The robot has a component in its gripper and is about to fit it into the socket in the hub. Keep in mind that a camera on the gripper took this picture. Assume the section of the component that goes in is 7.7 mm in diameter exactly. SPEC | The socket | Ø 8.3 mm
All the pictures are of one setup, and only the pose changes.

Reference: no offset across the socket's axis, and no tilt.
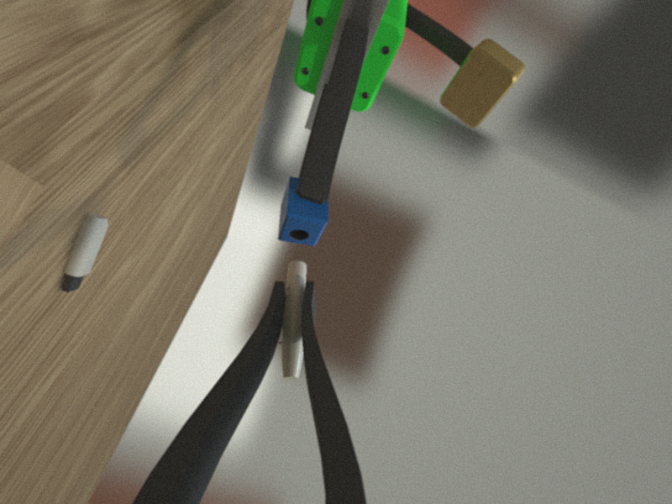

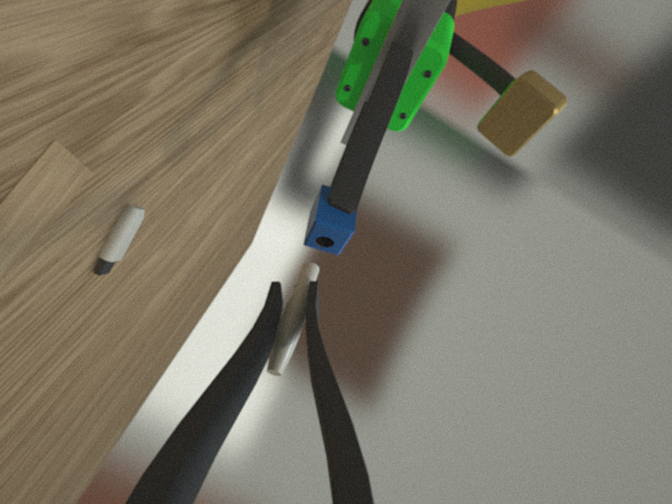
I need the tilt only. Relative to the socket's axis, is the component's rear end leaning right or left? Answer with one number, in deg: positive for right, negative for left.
-7.5
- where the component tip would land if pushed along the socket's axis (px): (316, 239)
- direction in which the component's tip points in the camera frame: [0.24, -0.79, 0.56]

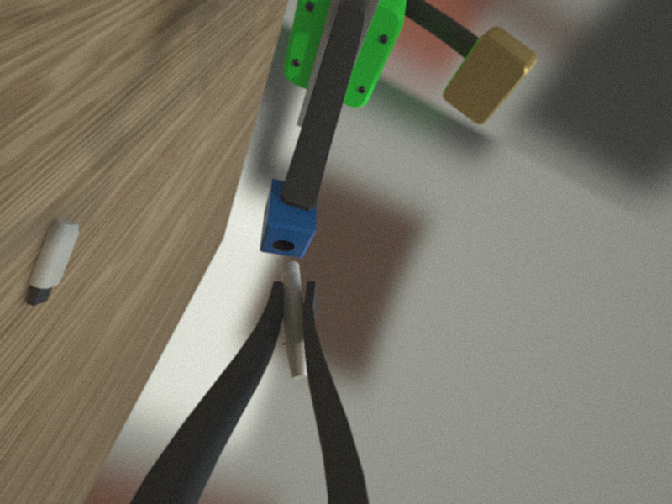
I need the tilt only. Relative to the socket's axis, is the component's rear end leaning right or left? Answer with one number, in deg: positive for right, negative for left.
7.9
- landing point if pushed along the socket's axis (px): (289, 263)
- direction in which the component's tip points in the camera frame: [-0.14, -0.86, 0.49]

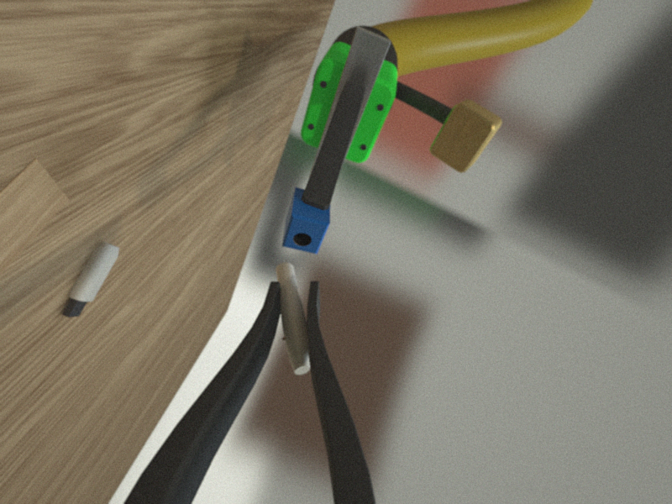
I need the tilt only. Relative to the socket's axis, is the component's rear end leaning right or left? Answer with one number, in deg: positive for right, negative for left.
13.6
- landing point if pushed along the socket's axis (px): (288, 237)
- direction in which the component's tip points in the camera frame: [-0.23, -0.74, 0.63]

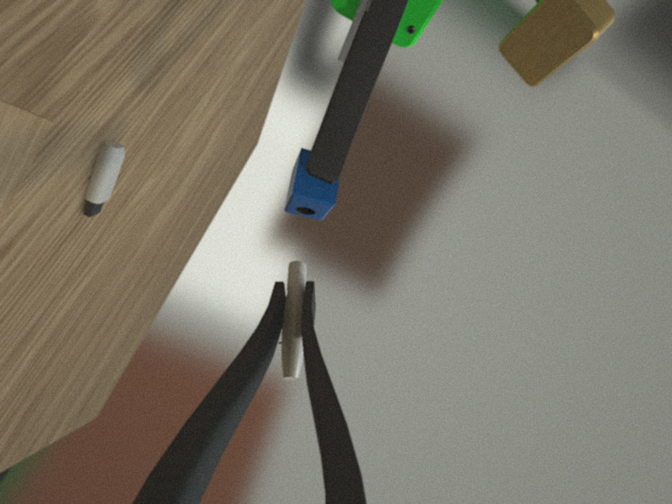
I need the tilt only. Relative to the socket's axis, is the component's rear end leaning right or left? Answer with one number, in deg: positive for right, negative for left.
6.4
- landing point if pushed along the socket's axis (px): (306, 215)
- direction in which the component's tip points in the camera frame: [0.00, -0.87, 0.49]
